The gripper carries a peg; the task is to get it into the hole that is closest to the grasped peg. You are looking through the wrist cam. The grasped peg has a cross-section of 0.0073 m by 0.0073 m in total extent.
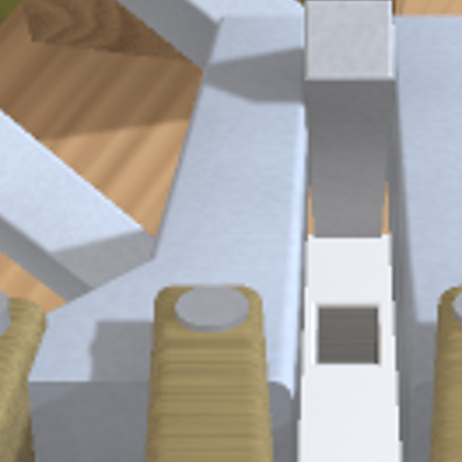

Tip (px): (347, 206)
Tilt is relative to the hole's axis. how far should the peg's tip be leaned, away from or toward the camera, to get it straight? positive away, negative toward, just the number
-11°
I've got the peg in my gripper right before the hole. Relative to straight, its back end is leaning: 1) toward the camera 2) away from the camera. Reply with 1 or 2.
1
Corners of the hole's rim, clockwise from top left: (316, 304), (377, 305), (377, 362), (315, 362)
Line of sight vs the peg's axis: 18 degrees
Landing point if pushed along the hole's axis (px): (345, 357)
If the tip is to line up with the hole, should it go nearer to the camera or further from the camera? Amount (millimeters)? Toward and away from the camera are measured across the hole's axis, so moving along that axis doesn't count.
3.4 mm further
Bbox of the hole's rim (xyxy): [315, 304, 377, 362]
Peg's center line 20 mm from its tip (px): (348, 144)
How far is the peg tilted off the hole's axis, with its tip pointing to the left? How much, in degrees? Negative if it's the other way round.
0
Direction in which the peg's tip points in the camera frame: [0.01, 0.41, 0.91]
